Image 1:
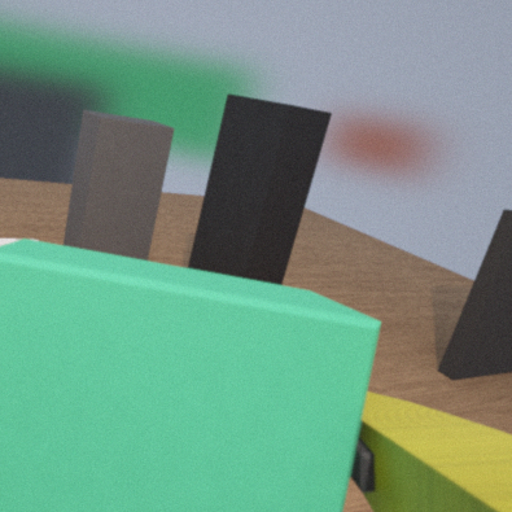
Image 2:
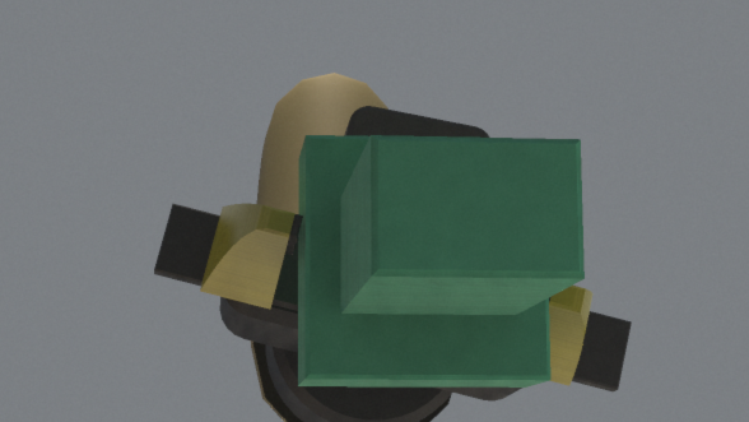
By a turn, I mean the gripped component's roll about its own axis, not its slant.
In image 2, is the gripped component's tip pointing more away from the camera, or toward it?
toward
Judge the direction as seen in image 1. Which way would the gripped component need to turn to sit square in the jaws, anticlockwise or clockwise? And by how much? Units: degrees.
anticlockwise, 14°
